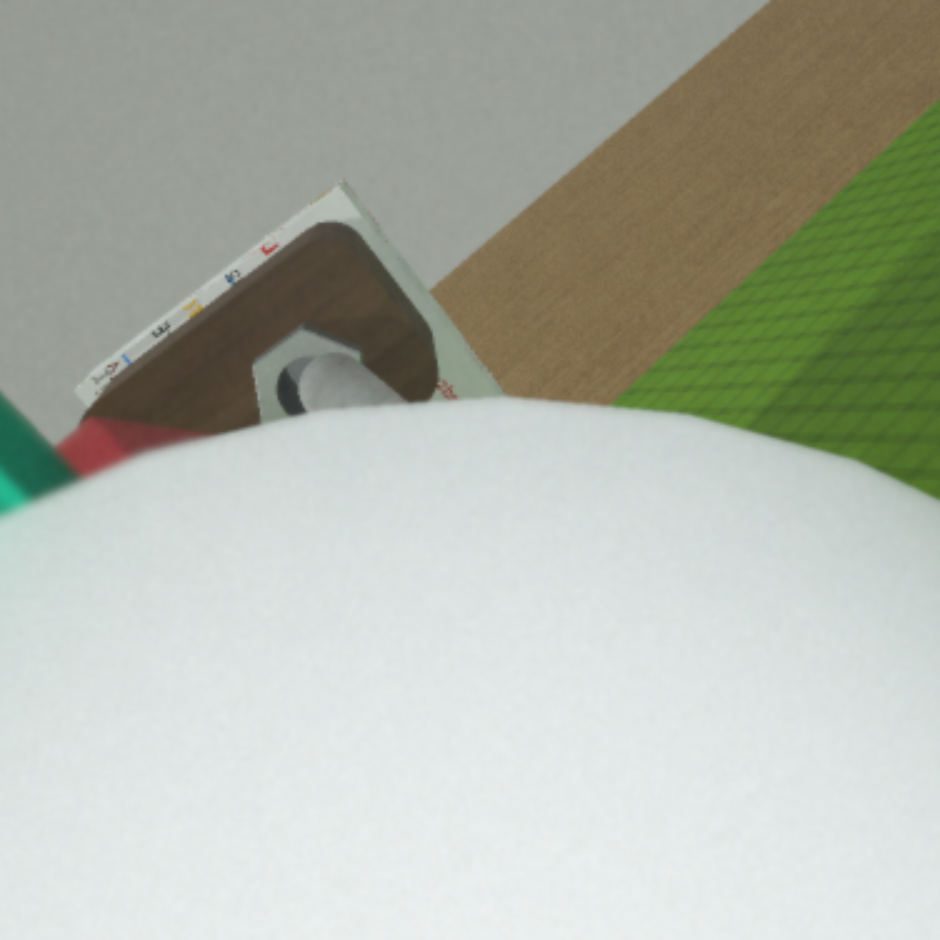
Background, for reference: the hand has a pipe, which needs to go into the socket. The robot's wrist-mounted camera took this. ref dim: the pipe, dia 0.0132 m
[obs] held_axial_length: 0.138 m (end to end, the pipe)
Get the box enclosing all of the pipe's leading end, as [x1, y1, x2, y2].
[298, 352, 370, 423]
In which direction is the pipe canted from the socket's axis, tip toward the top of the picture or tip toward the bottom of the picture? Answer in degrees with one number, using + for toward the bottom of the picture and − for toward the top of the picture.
6
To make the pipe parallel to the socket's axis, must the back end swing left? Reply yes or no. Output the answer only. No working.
yes
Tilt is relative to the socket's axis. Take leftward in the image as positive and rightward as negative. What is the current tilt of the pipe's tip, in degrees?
8°
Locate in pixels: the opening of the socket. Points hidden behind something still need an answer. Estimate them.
(311, 389)
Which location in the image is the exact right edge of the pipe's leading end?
(370, 387)
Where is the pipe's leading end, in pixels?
(335, 388)
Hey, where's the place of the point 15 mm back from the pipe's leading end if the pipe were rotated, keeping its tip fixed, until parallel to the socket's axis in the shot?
(331, 408)
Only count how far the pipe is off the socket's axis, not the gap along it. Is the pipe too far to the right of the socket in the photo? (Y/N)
Y
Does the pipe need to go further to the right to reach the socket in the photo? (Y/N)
N
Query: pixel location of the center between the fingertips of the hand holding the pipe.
(468, 551)
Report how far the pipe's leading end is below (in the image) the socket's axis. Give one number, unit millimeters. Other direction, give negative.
-3.4
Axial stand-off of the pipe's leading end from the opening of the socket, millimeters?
Hard to tell from nearly end-on: roughly 0 to 22 mm. A side view would help.
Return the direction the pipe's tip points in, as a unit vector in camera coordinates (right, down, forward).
[-0.21, -0.17, 0.96]
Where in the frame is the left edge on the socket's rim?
(276, 390)
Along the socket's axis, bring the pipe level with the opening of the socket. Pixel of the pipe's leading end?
(337, 372)
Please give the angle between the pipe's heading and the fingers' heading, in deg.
14
